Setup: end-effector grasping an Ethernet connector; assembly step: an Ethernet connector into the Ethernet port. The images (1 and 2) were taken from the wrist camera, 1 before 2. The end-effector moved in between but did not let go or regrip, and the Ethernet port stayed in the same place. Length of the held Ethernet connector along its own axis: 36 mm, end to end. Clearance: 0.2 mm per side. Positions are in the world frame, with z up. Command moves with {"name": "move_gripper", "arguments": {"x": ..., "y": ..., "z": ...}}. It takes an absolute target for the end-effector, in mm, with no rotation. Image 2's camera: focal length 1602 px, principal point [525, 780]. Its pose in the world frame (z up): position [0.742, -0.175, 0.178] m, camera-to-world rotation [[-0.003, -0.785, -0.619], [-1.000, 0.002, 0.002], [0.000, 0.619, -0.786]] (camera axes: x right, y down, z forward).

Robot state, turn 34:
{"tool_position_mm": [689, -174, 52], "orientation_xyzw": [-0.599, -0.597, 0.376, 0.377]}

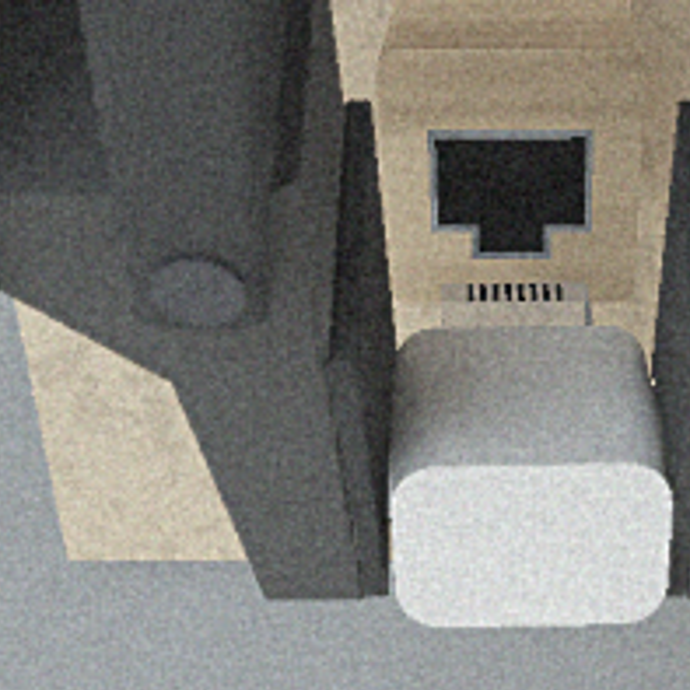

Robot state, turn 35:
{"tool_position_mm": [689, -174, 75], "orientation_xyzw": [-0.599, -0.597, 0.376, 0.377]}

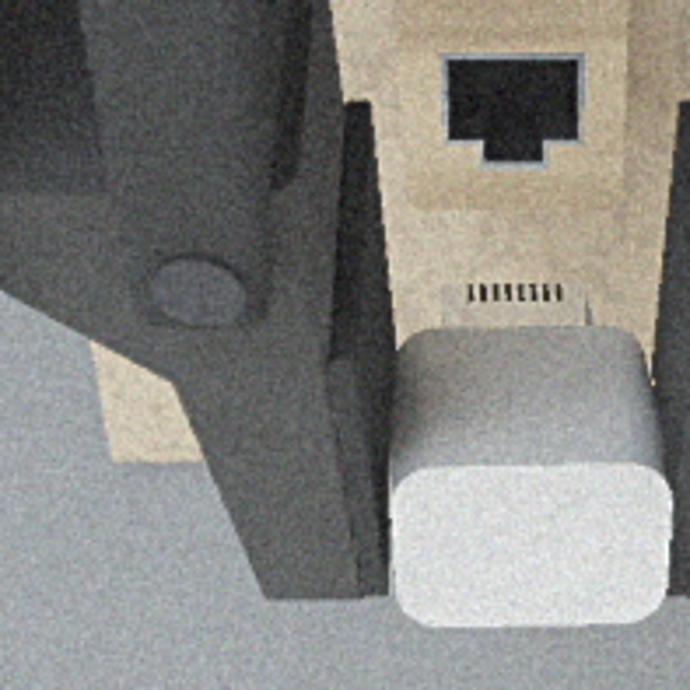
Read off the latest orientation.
[-0.599, -0.597, 0.376, 0.377]
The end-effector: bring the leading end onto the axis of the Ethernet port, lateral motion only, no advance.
{"name": "move_gripper", "arguments": {"x": 698, "y": -174, "z": 75}}
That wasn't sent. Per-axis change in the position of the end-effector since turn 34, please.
[0, 0, 23]
